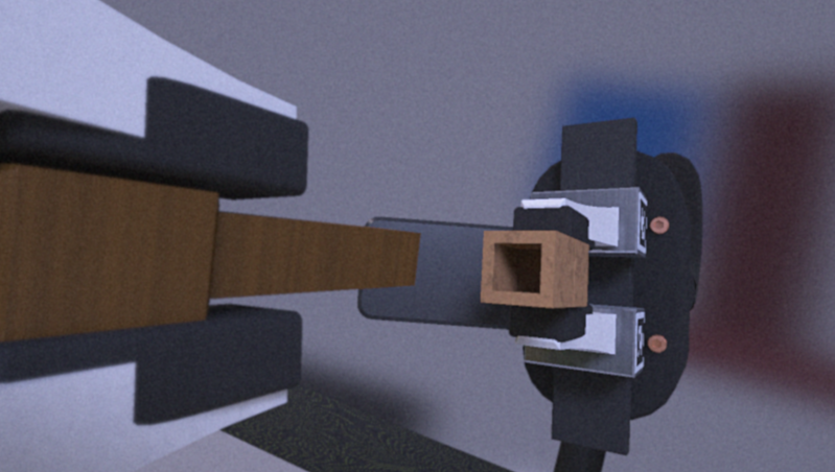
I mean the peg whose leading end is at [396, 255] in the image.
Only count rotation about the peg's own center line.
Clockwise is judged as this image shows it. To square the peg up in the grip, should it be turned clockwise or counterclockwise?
Counterclockwise
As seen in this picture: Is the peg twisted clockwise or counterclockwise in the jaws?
Clockwise
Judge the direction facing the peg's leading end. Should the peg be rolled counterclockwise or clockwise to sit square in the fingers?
Clockwise
